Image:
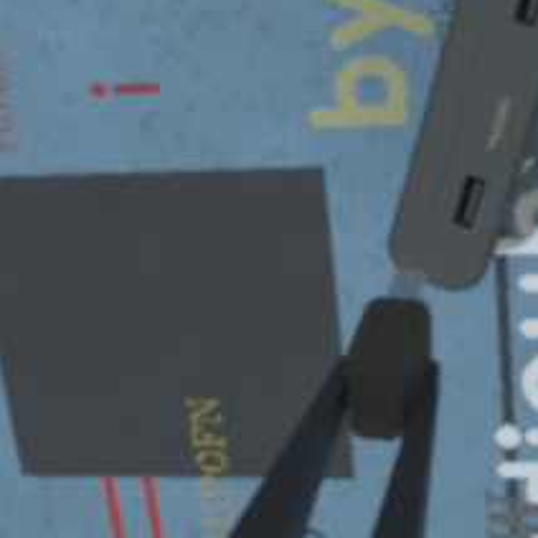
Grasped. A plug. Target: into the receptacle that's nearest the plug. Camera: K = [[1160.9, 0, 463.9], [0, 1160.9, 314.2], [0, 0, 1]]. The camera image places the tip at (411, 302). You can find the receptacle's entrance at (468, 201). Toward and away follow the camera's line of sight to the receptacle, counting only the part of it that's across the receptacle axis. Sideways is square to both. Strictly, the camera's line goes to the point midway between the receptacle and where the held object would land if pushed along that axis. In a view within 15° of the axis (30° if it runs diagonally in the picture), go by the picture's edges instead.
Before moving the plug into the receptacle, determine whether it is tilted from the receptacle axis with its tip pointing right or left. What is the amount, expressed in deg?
4 deg left

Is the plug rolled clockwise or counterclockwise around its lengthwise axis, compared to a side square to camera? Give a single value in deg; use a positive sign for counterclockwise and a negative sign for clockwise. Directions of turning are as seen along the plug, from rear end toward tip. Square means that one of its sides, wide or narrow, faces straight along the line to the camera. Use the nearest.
18

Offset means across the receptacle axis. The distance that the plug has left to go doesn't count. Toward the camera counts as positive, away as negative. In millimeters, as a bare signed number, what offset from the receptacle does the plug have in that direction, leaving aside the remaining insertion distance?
6.3

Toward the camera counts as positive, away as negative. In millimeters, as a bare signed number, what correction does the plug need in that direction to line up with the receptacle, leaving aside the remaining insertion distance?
-6.3

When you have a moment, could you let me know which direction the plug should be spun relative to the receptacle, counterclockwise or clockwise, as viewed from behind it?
Clockwise

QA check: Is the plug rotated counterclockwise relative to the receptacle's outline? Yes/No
Yes

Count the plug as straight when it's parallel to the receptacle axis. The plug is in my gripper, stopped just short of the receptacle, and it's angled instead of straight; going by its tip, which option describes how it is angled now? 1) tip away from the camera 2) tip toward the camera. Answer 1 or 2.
2

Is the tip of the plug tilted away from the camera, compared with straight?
No

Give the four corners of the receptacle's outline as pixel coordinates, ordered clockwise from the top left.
(466, 173), (486, 180), (471, 229), (451, 223)

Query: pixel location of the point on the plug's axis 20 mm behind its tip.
(390, 364)

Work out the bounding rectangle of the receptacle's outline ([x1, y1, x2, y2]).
[451, 173, 486, 229]

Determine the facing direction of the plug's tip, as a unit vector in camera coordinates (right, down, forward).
[0.11, -0.45, 0.88]

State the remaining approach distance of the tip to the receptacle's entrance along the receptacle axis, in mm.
88.8 mm

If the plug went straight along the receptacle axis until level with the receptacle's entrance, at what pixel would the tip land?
(477, 176)

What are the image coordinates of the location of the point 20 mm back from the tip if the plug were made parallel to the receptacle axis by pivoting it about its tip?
(386, 348)

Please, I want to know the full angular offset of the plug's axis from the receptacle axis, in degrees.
7
